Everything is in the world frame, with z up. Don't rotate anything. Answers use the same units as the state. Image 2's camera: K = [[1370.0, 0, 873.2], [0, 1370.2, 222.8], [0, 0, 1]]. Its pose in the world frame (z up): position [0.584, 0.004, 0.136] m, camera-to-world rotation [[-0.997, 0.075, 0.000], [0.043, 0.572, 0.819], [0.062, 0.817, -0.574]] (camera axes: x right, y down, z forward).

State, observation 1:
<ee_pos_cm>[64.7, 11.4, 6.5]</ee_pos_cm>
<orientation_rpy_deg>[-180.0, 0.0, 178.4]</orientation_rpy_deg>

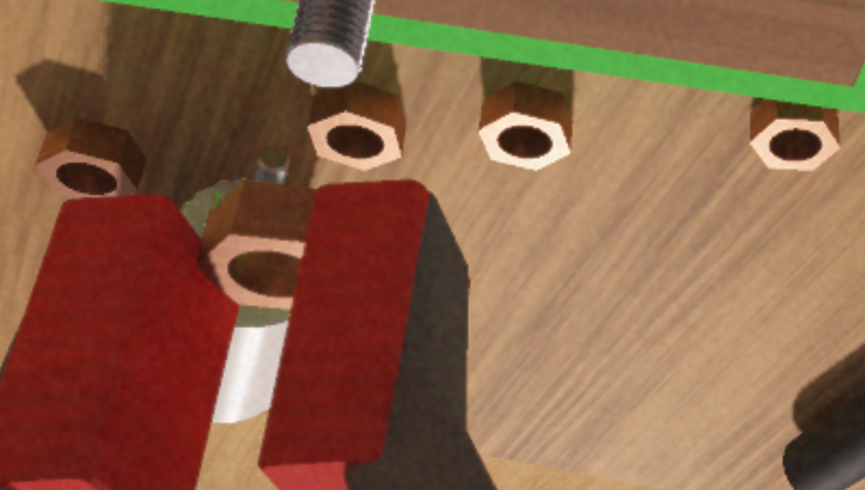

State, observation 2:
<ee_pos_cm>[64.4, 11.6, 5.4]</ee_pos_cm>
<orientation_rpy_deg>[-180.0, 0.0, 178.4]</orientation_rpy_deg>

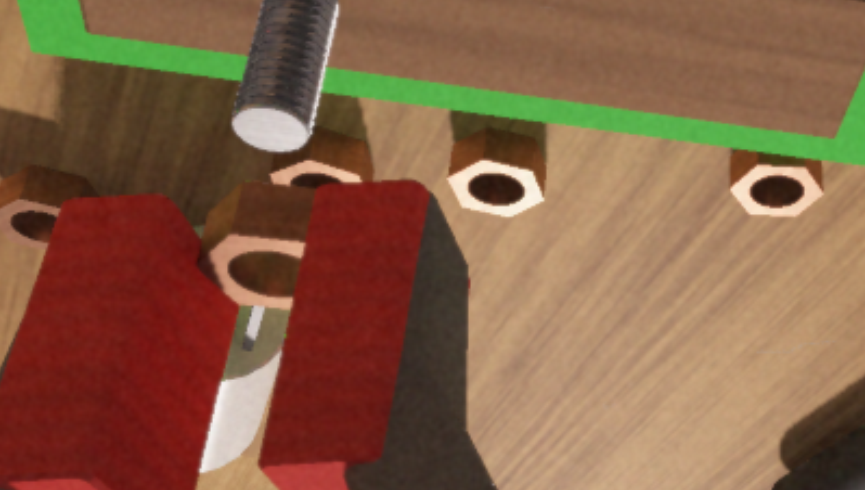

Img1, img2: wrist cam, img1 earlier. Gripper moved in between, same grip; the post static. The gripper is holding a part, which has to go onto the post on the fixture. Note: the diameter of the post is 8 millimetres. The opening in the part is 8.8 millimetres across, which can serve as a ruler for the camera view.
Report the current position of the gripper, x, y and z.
[64.4, 11.6, 5.4]
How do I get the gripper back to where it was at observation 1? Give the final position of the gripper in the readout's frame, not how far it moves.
[64.7, 11.4, 6.5]
